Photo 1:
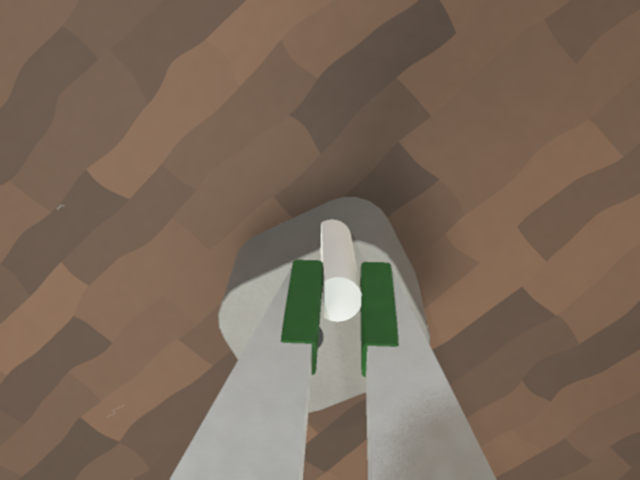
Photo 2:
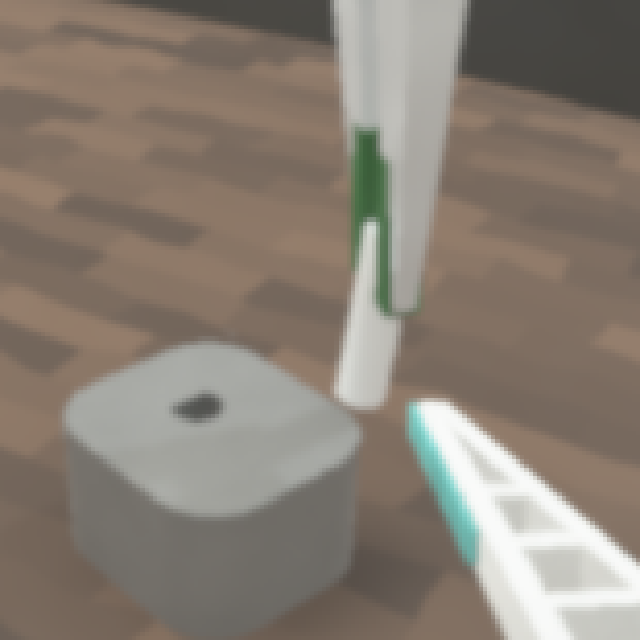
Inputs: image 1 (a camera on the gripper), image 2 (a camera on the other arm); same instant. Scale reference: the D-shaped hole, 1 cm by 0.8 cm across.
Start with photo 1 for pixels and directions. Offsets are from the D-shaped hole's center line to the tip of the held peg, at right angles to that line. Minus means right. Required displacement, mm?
5.2 mm
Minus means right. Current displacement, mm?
-5.2 mm
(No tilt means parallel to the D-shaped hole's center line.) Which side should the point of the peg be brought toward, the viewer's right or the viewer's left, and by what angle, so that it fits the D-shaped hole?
The viewer's right, 2°
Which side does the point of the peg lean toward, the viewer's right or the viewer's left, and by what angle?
The viewer's left, 2°
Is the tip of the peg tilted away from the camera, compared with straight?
Yes
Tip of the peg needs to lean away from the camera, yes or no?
No
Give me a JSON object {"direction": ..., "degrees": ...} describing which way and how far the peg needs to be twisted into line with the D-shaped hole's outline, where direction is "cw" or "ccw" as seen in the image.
{"direction": "ccw", "degrees": 28}
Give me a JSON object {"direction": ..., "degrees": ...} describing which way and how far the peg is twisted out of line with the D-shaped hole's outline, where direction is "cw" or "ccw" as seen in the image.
{"direction": "cw", "degrees": 28}
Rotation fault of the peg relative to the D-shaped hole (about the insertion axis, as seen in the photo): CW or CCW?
CW
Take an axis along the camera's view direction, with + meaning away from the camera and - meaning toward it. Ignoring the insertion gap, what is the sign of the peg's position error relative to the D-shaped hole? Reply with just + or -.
-
